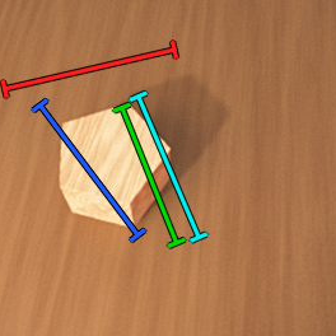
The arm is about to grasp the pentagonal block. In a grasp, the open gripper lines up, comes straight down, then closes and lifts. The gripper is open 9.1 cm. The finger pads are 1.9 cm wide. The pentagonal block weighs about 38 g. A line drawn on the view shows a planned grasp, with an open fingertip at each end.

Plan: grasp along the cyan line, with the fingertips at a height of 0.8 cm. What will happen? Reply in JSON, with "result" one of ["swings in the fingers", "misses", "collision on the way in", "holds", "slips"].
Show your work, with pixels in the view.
Open fingertips: [138, 96] and [198, 237]
Way in: clear.
The fingers overlap it by 2.4 cm from their tips.
They meet a corner or a slope.
That's too steep for friction to hold.
Answer: {"result": "slips"}
